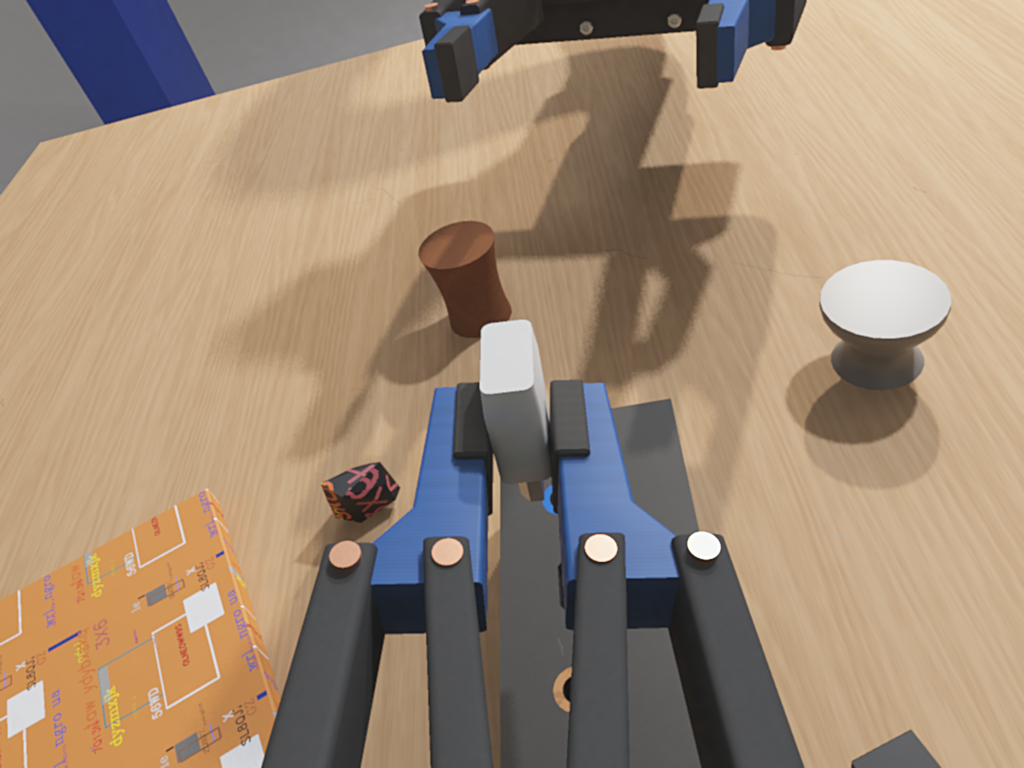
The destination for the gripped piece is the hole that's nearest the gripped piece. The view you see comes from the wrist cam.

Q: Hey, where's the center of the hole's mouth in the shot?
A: (569, 584)

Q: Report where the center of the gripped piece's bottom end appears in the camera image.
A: (532, 473)

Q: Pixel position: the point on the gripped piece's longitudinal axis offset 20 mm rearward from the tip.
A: (517, 404)

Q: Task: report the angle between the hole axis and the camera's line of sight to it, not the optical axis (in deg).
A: 32

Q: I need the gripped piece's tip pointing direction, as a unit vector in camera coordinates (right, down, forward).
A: [0.15, 0.70, 0.69]

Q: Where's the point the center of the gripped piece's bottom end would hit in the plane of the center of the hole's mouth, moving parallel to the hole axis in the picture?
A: (566, 574)

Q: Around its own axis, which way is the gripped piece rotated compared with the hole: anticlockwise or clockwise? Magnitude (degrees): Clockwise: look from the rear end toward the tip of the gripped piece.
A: 0°

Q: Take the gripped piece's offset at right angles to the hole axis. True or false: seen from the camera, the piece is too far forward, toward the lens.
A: False

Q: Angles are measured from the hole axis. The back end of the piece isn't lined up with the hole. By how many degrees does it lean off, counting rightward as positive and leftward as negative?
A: +4°

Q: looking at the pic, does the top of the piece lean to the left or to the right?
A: right
